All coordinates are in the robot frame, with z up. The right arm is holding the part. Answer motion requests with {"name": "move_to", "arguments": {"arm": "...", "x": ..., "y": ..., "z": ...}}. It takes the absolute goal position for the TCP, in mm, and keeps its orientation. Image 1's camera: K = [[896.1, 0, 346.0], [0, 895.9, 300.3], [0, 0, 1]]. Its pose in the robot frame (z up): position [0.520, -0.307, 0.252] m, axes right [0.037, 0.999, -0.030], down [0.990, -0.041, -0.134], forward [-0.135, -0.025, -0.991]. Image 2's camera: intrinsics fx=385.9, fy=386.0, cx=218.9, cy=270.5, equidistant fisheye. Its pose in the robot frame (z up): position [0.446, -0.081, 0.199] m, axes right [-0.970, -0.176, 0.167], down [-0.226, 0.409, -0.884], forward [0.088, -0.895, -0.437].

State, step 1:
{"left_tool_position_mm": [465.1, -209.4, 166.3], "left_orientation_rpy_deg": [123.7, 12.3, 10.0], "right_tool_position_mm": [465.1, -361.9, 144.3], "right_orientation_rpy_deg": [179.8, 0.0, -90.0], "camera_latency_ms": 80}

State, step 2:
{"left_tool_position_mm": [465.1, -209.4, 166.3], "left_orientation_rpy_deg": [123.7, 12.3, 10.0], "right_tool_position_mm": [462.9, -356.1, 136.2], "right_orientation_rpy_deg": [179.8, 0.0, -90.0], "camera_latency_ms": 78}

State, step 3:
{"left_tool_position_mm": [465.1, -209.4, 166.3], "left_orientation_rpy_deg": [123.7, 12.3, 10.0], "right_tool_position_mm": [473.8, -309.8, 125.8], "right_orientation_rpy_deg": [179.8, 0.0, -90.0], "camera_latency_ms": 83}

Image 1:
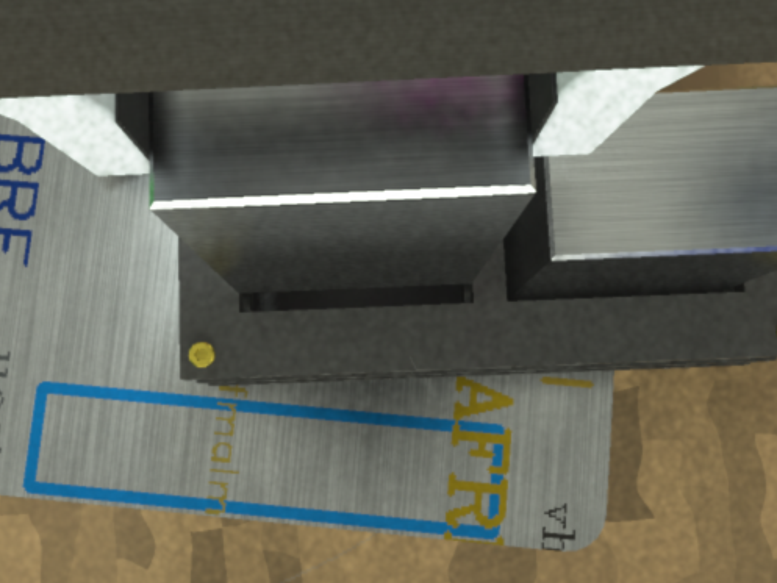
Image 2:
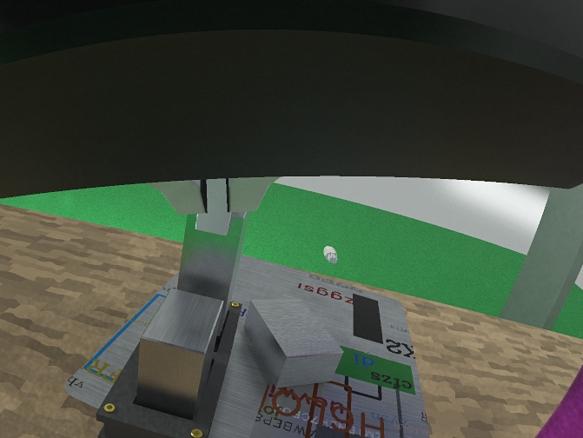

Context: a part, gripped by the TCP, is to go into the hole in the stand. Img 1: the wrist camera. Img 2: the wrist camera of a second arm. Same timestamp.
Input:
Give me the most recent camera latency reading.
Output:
83 ms
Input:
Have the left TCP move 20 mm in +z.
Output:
{"name": "move_to", "arguments": {"arm": "left", "x": 465.1, "y": -209.4, "z": 186.3}}
